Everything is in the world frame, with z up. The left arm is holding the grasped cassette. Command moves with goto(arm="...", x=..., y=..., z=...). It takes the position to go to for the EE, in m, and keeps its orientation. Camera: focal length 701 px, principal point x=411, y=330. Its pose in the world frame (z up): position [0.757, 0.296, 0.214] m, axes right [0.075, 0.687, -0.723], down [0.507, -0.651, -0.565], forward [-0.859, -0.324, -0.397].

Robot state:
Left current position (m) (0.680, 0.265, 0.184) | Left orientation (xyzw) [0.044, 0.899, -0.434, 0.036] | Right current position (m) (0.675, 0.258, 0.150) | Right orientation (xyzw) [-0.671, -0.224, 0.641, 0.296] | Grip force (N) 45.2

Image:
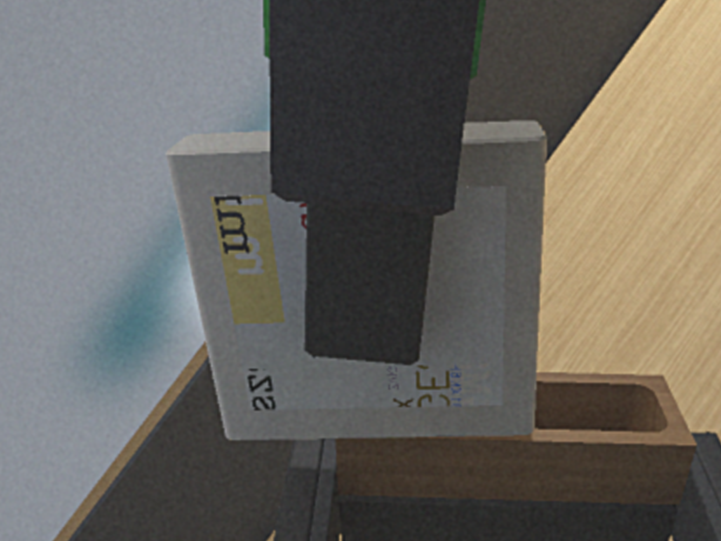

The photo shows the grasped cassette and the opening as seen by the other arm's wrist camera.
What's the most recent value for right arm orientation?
[-0.671, -0.224, 0.641, 0.296]

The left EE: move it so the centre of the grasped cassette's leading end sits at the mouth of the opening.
goto(arm="left", x=0.676, y=0.277, z=0.169)
